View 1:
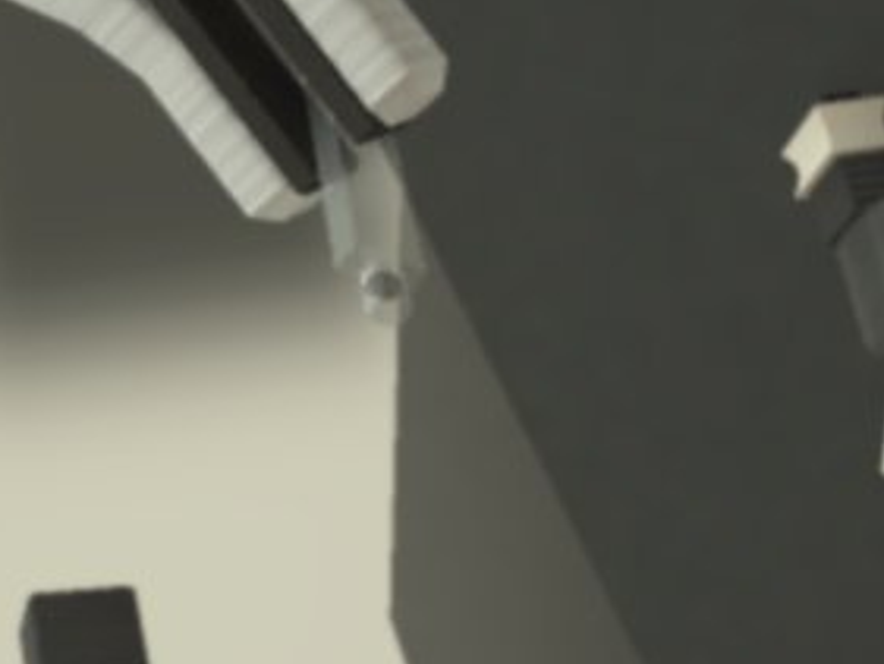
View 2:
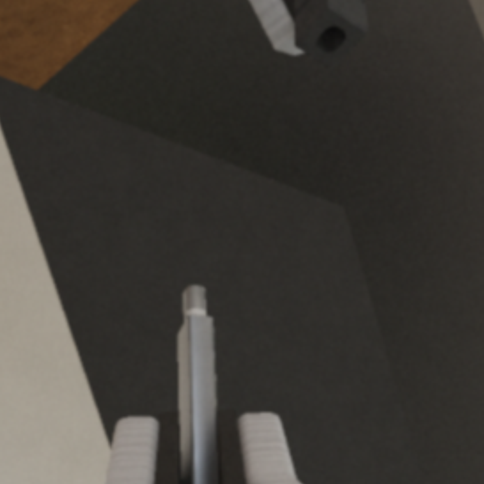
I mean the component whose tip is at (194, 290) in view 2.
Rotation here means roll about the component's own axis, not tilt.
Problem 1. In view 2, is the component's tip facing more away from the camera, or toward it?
away
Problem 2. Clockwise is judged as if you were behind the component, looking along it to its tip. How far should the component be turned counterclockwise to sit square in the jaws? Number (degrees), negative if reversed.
13.0
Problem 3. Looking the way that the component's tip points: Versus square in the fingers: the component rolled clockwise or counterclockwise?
clockwise
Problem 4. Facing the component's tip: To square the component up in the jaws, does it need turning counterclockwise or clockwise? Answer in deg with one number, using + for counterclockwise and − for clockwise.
-13.0
